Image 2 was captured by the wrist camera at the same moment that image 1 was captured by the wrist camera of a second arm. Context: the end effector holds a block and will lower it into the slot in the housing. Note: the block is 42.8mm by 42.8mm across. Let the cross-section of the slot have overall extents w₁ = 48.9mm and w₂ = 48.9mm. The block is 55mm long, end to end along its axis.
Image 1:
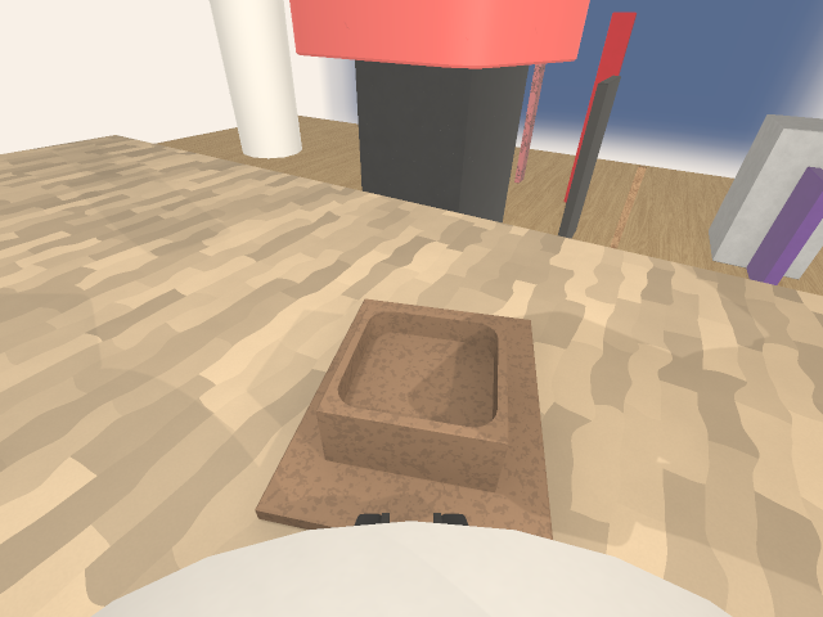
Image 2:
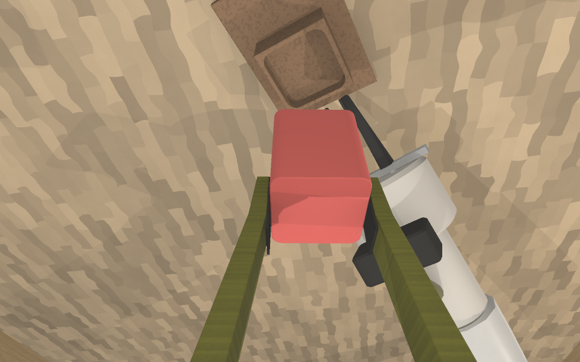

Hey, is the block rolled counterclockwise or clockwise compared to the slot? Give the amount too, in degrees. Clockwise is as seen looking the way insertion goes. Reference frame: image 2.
clockwise, 29.1°
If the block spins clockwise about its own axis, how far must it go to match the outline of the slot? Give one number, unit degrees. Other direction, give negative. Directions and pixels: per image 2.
-29.1
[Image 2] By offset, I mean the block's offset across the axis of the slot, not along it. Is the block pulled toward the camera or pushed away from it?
pushed
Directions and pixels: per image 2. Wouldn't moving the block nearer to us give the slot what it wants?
Yes
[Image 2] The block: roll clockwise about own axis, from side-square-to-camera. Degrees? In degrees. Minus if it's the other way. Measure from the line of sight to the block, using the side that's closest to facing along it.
6.8
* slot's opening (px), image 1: (424, 359)
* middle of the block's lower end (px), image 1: (439, 57)
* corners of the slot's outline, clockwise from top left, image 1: (373, 309), (498, 325), (497, 431), (329, 403)
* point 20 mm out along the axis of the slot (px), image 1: (427, 311)
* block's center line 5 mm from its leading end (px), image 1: (441, 26)
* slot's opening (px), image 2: (305, 71)
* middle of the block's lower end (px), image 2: (312, 142)
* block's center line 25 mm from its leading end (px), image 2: (315, 171)
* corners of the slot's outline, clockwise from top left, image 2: (259, 58), (321, 24), (348, 83), (291, 110)
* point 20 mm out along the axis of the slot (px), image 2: (306, 83)
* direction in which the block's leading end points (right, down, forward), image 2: [0.00, -0.67, 0.75]
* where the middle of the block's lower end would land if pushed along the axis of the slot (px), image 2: (307, 75)
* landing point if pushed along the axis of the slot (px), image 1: (422, 366)
